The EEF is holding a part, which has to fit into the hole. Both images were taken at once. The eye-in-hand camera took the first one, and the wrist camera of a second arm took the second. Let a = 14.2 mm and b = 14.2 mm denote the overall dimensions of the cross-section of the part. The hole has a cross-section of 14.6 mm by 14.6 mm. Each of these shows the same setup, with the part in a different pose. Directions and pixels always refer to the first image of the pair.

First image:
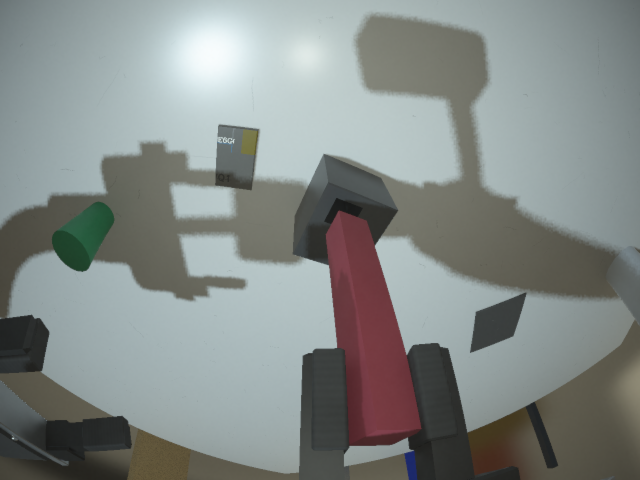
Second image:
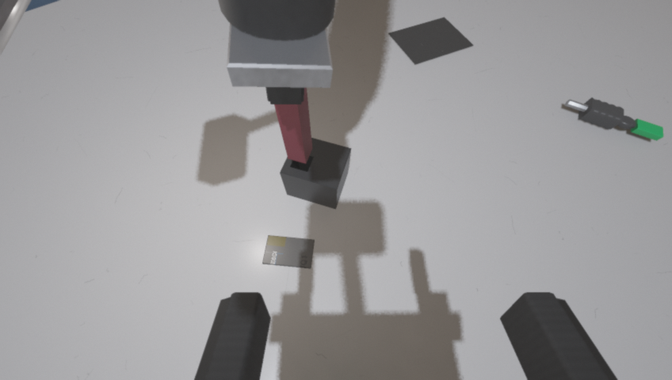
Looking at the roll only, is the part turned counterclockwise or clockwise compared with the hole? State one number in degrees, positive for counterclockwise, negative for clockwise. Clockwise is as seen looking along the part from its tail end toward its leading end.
0
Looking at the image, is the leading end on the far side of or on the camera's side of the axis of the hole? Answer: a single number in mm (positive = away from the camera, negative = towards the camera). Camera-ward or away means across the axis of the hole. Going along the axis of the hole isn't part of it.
-0.2
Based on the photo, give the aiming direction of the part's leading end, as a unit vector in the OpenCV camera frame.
[-0.04, -0.59, 0.81]

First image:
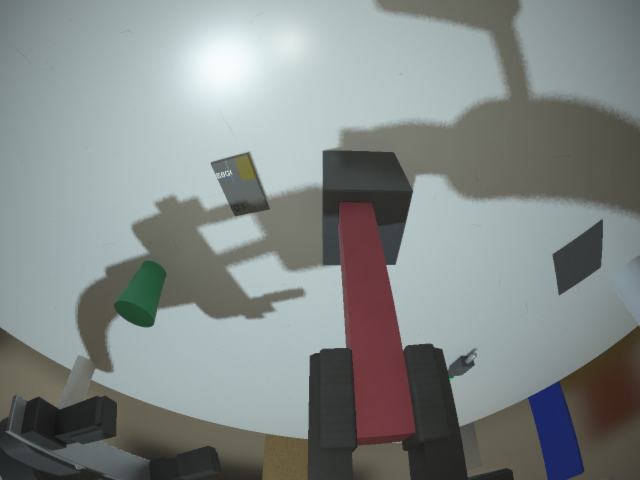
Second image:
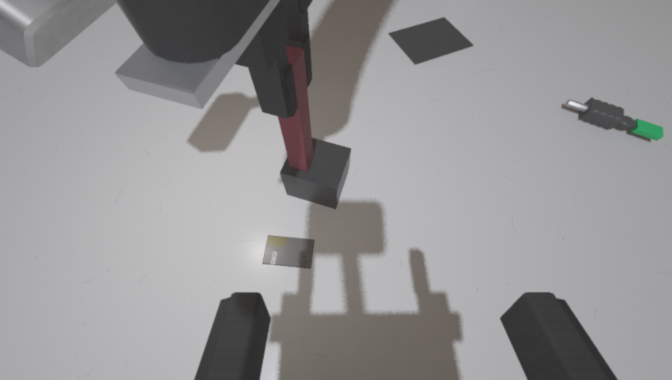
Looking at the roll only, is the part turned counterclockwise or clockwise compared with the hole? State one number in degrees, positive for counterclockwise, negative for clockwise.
0
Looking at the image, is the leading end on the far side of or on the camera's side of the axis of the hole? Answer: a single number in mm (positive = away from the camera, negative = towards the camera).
0.0
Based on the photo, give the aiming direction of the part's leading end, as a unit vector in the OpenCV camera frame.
[0.00, -0.67, 0.75]
